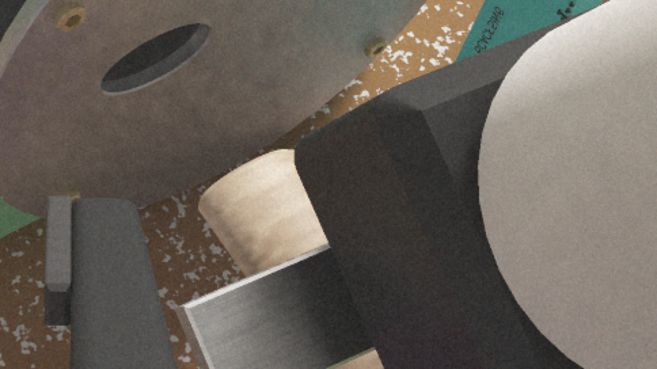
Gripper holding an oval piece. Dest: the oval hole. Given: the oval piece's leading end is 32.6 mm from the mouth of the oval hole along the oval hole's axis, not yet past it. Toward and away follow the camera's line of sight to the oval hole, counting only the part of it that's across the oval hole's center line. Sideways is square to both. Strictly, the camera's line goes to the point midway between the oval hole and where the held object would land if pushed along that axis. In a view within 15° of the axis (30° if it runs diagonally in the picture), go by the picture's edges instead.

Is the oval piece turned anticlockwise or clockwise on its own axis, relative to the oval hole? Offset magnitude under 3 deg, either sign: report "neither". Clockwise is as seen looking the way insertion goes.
neither

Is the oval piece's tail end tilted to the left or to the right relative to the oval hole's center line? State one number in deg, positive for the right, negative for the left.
0

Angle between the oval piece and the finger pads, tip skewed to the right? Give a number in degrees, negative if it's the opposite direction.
-6

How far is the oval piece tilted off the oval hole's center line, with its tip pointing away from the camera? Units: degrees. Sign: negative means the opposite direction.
0

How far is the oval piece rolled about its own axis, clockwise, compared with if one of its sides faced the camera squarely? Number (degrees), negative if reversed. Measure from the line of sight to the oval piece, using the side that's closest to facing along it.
23

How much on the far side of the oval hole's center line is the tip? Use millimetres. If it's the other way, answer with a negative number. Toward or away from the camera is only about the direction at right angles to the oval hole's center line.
1

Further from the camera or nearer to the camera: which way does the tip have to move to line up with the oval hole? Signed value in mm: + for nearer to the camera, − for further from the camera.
1

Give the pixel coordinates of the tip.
[244, 175]

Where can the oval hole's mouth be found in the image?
[156, 59]

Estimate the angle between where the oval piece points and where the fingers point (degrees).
69 deg

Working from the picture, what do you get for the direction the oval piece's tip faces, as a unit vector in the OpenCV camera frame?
[-0.49, -0.73, 0.47]

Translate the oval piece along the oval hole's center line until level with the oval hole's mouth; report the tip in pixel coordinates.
[158, 60]

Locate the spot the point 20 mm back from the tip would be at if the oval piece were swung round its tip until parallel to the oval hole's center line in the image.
[303, 254]
